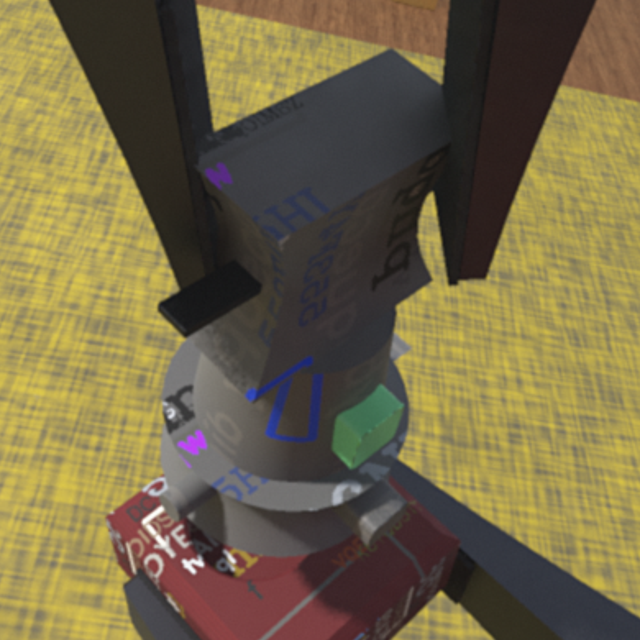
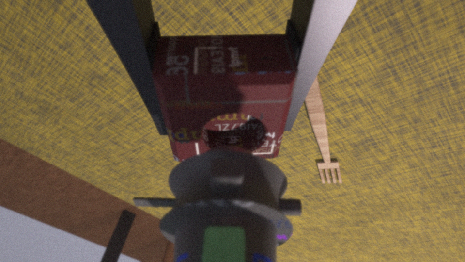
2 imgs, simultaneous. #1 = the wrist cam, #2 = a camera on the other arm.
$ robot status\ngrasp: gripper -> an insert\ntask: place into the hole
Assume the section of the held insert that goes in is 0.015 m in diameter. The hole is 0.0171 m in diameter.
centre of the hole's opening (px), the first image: (255, 513)
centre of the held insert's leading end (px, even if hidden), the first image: (272, 475)
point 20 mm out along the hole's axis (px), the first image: (252, 428)
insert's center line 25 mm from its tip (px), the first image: (297, 350)
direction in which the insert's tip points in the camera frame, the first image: [-0.16, 0.65, 0.74]
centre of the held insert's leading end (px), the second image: (228, 164)
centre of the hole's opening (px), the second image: (233, 136)
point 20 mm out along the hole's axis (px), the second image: (238, 209)
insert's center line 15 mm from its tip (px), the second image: (226, 225)
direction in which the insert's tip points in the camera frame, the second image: [0.02, -0.74, 0.67]
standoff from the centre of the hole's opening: 9 mm
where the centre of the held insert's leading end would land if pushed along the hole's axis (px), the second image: (227, 133)
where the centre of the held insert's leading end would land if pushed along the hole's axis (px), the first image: (272, 511)
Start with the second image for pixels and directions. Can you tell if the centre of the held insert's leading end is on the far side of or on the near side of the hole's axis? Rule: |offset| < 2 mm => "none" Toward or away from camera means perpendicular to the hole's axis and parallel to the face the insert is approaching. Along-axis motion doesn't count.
none
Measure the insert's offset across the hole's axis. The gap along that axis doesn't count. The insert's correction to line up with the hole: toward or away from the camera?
Away
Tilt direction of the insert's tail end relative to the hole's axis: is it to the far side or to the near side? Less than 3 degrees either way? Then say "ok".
near side
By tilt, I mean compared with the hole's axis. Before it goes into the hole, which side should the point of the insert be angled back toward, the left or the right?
It should be angled back toward the left.
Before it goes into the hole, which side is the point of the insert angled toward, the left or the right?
It's angled toward the right.
